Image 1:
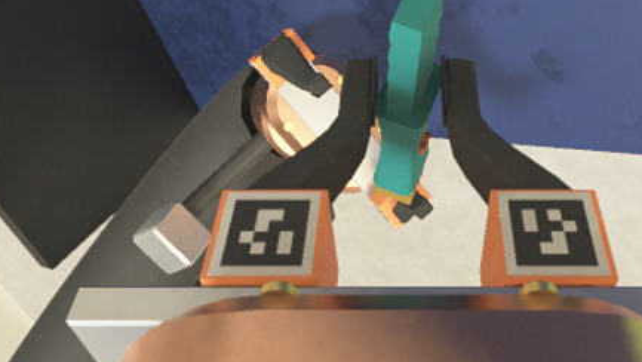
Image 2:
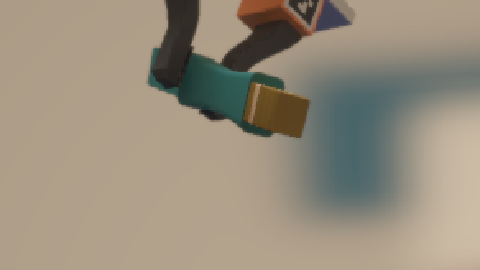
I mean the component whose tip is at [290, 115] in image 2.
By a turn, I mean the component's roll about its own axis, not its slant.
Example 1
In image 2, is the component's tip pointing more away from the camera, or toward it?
toward
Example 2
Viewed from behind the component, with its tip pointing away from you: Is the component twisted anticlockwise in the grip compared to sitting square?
no
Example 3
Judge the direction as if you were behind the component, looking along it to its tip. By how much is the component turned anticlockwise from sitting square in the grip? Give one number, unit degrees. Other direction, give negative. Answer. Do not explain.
-21
